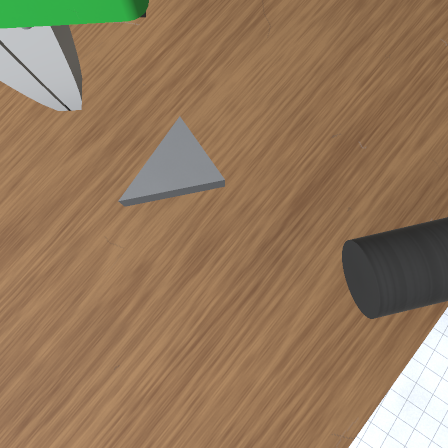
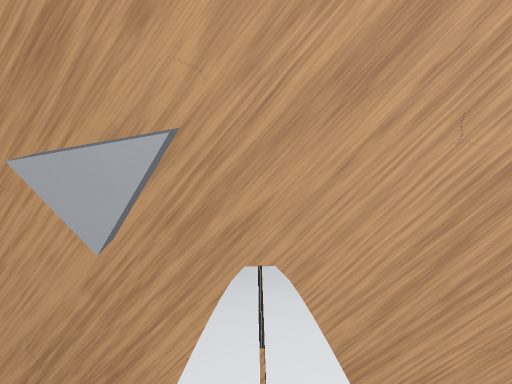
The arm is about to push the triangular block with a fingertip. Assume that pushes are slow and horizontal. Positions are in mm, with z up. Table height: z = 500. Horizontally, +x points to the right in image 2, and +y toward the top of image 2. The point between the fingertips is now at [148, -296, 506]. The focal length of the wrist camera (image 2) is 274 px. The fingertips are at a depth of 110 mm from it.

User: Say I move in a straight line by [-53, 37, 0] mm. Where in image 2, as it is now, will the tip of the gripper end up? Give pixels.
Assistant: [110, 188]

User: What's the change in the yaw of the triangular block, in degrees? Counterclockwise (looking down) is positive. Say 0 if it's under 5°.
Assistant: 0
